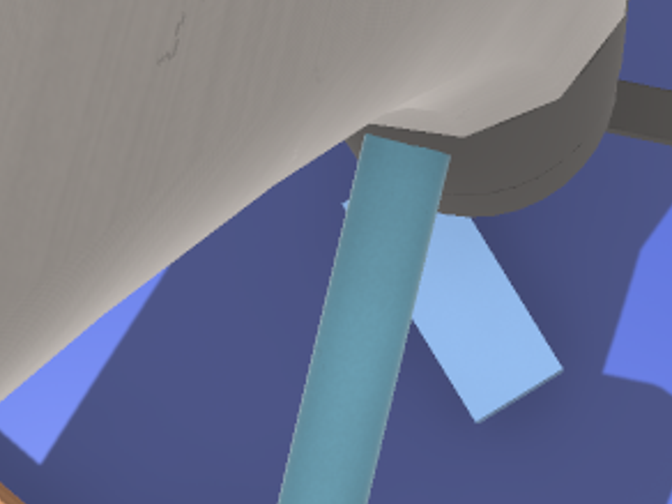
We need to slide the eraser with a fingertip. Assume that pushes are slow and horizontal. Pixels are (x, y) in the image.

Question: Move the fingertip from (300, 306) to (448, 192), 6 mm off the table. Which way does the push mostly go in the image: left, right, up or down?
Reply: right

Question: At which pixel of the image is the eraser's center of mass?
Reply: (454, 289)

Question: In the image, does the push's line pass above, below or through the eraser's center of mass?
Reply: Above it

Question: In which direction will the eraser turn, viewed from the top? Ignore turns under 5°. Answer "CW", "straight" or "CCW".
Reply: CW
